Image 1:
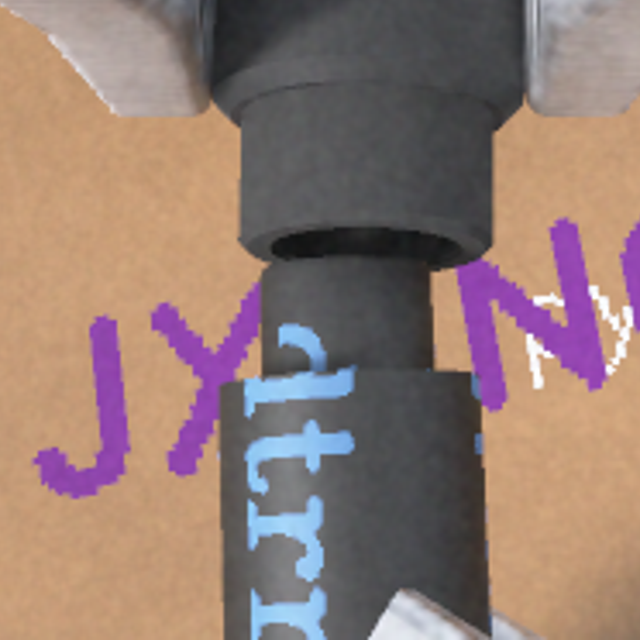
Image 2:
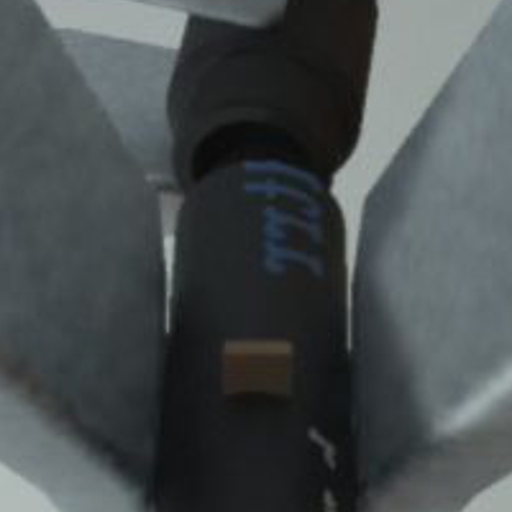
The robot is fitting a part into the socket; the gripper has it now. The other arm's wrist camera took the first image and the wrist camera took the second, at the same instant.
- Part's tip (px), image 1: [344, 266]
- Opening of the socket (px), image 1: [366, 249]
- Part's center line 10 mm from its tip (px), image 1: [352, 476]
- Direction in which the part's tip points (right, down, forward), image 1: [-0.04, -0.96, 0.27]
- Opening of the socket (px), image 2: [251, 171]
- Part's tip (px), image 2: [261, 189]
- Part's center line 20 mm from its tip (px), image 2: [257, 355]
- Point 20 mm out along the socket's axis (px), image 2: [215, 341]
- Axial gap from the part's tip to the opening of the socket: 1 mm
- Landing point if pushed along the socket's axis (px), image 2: [262, 184]
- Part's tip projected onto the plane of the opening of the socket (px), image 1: [345, 254]
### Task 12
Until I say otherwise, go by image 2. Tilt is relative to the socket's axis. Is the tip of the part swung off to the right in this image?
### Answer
No.
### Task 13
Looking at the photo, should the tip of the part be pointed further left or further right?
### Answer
It should be pointed further right.
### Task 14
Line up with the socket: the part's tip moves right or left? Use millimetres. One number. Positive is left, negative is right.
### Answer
1
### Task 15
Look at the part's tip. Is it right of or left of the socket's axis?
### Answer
Right
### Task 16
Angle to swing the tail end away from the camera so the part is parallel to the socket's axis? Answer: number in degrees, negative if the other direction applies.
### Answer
2.8
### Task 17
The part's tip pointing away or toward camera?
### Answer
away
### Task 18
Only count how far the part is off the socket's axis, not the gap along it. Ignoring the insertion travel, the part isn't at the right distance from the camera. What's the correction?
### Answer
Bring it closer to the camera.
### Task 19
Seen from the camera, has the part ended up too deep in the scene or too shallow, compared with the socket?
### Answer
Too deep
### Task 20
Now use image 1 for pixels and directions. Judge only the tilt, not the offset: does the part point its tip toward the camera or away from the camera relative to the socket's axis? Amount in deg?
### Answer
Toward, 5.7 degrees
